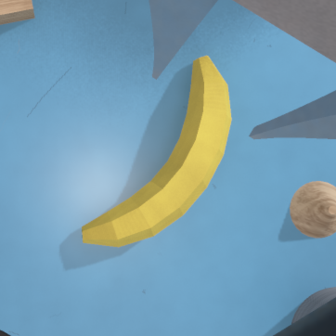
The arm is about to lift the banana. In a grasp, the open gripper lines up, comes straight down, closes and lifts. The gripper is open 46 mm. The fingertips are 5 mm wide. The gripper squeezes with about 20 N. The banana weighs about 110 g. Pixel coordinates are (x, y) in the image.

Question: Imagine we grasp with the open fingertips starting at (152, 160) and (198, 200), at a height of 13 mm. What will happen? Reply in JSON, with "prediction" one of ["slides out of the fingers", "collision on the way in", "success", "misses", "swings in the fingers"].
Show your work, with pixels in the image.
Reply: Way in: clear.
The fingers overlap it by 18 mm from their tips.
Width at the pads: 34 mm
Once gripped, the pads press on it head-on.
Weight: about 110 g
Center of mass: (176, 167), 13 mm horizontally from the middle of where it's gripped
The pads can hold that.
Answer: {"prediction": "success"}
